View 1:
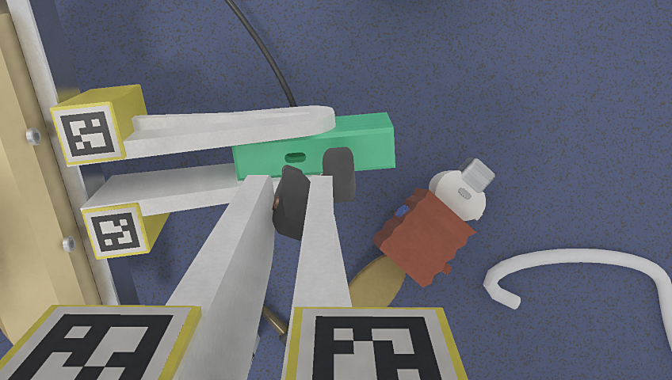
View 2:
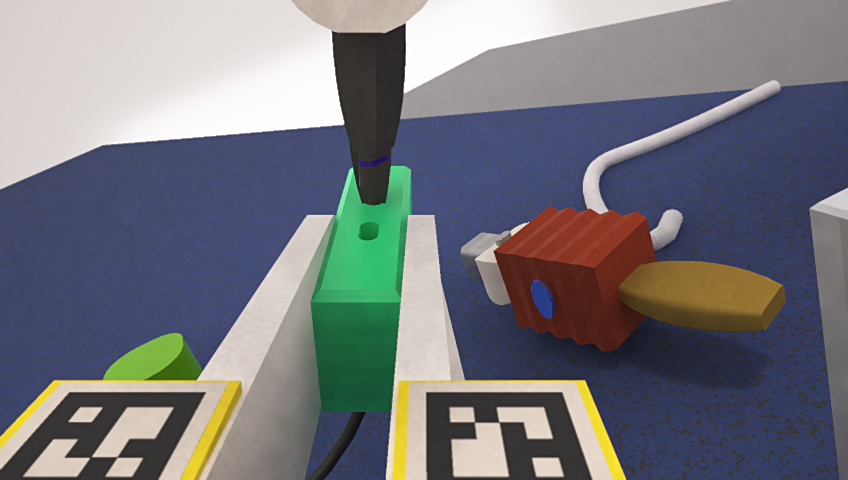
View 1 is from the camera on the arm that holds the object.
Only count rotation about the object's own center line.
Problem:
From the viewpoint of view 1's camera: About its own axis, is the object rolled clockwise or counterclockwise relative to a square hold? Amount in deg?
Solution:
23 deg clockwise
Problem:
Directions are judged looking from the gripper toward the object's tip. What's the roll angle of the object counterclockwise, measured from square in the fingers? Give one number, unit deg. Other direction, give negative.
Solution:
-23
